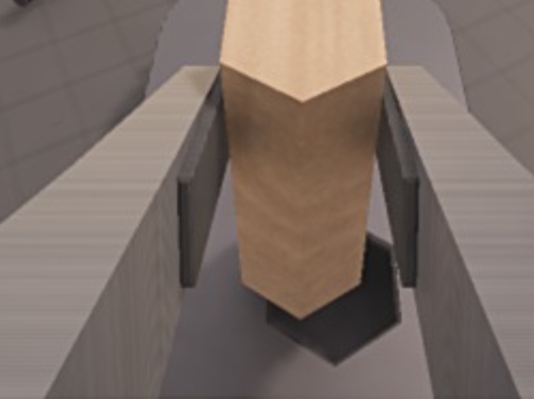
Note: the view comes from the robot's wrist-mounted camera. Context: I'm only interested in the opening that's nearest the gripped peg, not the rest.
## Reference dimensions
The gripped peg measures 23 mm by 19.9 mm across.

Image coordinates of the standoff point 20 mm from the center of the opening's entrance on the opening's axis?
(335, 224)
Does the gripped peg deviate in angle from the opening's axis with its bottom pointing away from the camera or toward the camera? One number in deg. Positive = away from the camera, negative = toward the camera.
-1
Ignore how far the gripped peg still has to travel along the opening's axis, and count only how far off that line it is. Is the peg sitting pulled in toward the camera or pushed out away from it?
Pushed out away from the camera, 3 mm.
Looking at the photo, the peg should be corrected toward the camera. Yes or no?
Yes
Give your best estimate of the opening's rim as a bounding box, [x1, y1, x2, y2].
[270, 219, 396, 356]
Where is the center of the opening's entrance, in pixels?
(332, 282)
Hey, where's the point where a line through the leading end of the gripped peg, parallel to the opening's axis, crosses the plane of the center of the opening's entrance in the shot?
(301, 262)
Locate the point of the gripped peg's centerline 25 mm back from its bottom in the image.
(302, 167)
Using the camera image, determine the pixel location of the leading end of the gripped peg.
(301, 249)
